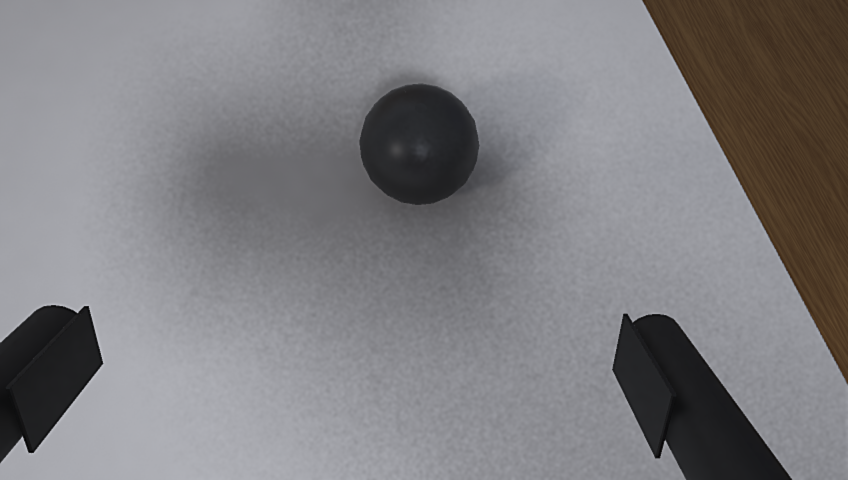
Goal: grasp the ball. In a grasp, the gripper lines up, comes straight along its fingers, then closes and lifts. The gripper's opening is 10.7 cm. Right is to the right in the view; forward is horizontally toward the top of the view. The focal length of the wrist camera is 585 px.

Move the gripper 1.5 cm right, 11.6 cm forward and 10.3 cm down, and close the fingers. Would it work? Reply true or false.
true
